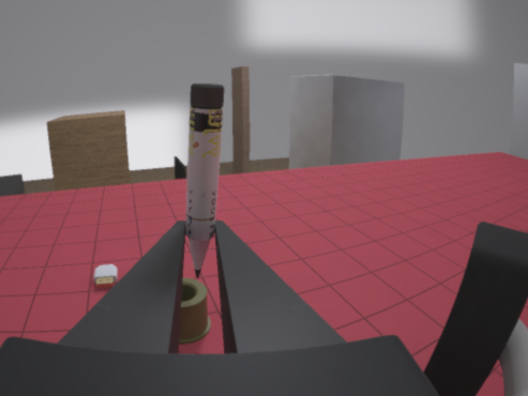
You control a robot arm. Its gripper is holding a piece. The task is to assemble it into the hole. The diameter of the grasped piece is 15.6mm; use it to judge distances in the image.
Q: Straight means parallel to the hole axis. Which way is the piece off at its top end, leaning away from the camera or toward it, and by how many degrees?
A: Toward the camera, 5°
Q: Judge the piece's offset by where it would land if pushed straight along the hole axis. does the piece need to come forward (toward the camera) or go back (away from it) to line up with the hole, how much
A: back, 10.6 mm
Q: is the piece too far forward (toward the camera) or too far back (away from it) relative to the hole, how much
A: too far forward, 10.6 mm
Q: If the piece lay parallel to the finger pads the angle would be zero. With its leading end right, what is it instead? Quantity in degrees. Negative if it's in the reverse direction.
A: -3
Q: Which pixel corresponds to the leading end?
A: (197, 277)
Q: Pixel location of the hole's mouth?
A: (180, 291)
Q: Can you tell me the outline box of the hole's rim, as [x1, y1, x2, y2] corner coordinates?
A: [165, 282, 196, 300]
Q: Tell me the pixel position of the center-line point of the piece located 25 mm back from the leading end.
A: (199, 241)
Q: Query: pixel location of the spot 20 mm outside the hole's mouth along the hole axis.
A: (179, 265)
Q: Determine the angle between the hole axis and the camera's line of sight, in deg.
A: 54 degrees
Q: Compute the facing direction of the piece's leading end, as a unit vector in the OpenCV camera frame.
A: [-0.04, 0.93, 0.36]
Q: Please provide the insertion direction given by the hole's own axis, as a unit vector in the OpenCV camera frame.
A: [0.03, 0.96, 0.28]
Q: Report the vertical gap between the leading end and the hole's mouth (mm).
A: 17.2 mm
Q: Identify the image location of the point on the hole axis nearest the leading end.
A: (179, 269)
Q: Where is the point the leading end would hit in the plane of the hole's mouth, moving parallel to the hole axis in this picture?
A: (198, 300)
